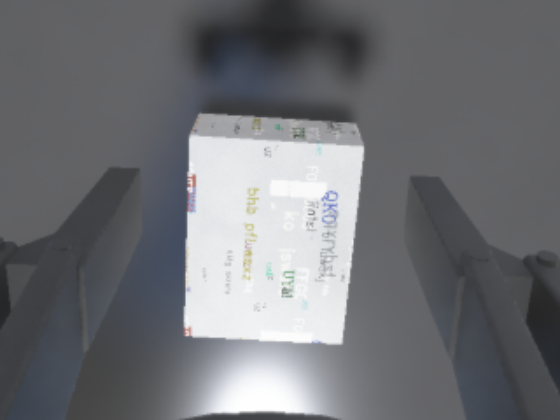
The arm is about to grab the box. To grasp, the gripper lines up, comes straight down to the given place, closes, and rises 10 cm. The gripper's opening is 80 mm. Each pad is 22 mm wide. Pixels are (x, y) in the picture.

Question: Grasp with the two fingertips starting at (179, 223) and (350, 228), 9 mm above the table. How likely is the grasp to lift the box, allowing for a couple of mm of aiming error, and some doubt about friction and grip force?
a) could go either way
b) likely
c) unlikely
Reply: a
